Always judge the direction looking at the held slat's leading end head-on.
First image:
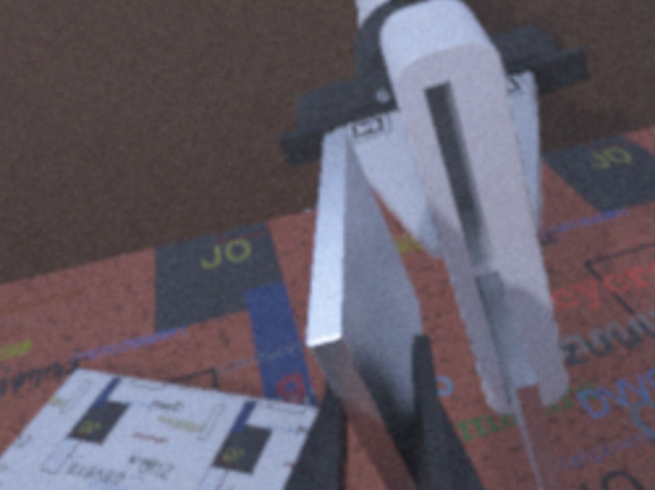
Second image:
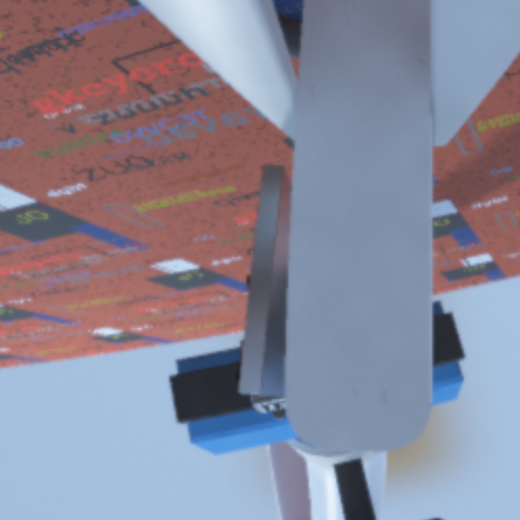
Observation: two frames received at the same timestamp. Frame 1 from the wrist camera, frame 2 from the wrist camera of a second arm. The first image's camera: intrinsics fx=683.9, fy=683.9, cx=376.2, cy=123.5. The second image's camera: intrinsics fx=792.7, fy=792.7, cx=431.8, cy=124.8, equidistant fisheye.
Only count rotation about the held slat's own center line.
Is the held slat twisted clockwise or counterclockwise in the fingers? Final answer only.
Clockwise
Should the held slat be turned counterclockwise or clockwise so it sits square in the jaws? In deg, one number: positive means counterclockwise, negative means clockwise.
+18.1
